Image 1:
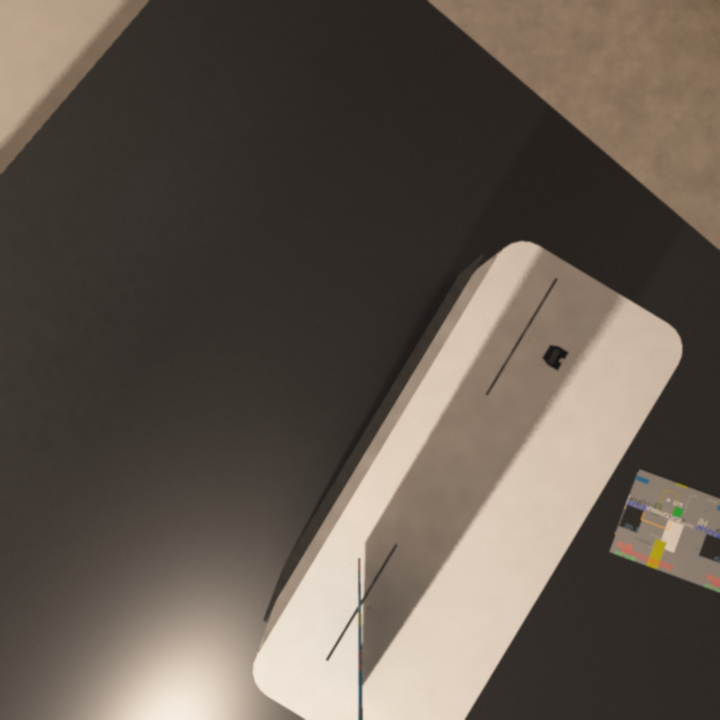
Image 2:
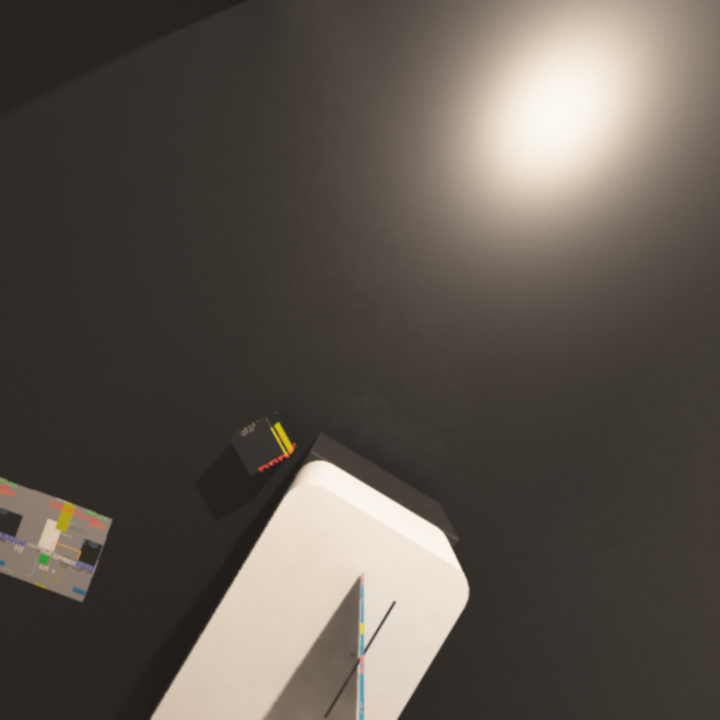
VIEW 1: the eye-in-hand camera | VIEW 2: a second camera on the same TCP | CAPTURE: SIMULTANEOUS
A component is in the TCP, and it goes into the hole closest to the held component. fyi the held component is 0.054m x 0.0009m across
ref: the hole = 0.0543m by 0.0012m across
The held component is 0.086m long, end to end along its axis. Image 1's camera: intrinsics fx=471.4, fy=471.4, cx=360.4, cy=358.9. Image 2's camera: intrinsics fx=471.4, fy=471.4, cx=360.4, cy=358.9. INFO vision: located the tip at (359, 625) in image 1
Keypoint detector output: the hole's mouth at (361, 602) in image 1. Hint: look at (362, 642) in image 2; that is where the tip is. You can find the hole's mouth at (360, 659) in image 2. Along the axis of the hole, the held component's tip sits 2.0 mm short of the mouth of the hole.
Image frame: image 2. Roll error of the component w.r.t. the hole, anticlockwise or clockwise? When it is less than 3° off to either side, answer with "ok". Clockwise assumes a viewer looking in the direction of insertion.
anticlockwise

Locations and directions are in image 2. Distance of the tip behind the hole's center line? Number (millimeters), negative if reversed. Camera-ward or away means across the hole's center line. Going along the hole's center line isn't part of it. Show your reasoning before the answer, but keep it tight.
Image 2: tip at (362, 642), hole at (360, 659)
Image 1: tip at (359, 625), hole at (361, 602)
Let g be the gap along the axis, d the offset away from image 2's camera, and s the offset to the right in image 2
s ≈ 1.0 mm
In image 2 it looks -5.6 mm out along the axis: 0.54 g + 0.84 d = -5.6
In image 1 it looks 8.0 mm out along the axis: 0.46 g - 0.89 d = 8.0
Solving: g = 2.0 mm, d = -8.0 mm
Answer: -8.0

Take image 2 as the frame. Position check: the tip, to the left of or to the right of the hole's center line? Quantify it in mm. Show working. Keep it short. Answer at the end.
Tip at (362, 642), hole at (360, 659)
Gap along the axis ≈ 2.0 mm
Pushed straight in, it lands at (362, 639)
Its miss has a component of 2.6 px to the right
Scale that way ≈ 2.51 px/mm
Offset = 2.6 / 2.51 = 1.0 mm
Answer: right, 1.0 mm
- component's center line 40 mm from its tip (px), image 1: (359, 702)
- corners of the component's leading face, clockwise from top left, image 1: (358, 561), (360, 561), (360, 688), (358, 688)
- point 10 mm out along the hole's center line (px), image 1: (361, 616)
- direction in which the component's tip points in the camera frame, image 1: [-0.01, -0.04, 1.00]
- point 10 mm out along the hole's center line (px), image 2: (360, 676)
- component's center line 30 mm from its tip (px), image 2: (362, 693)
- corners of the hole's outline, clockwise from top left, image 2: (392, 602), (395, 604), (327, 716), (325, 714)
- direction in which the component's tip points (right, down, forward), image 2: [0.01, 0.04, 1.00]
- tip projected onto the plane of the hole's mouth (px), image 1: (359, 622)

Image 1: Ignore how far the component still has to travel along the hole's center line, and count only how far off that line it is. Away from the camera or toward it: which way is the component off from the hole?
away

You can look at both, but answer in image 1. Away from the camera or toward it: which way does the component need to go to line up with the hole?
toward
